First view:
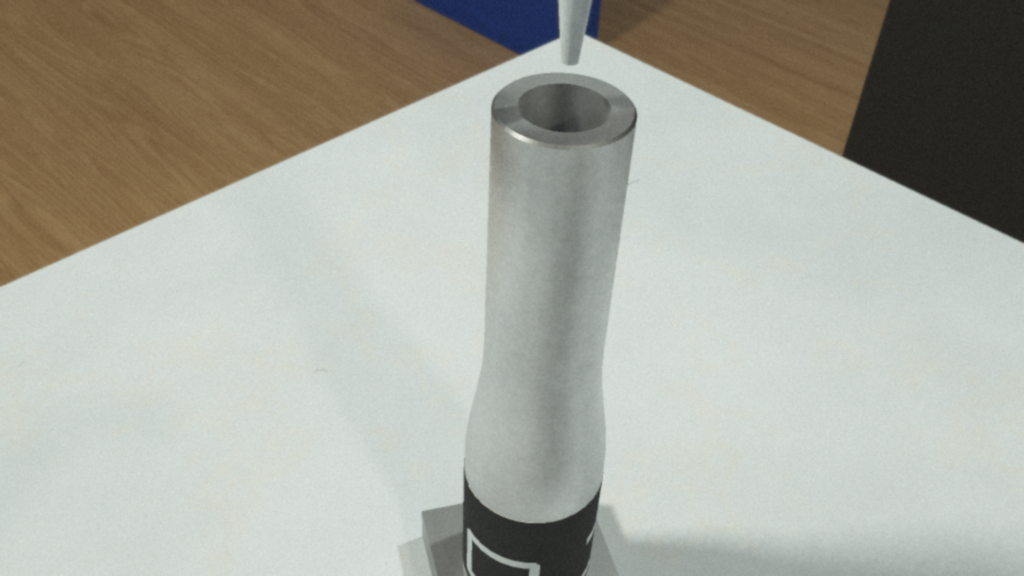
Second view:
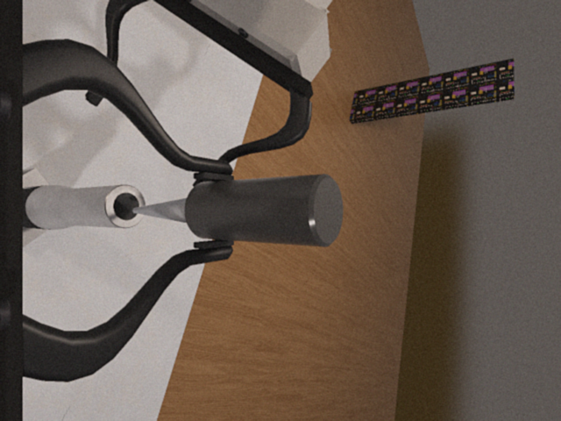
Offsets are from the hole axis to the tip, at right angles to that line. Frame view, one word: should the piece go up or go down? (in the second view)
up
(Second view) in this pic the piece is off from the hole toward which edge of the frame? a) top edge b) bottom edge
b
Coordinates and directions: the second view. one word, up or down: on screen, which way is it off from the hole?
down
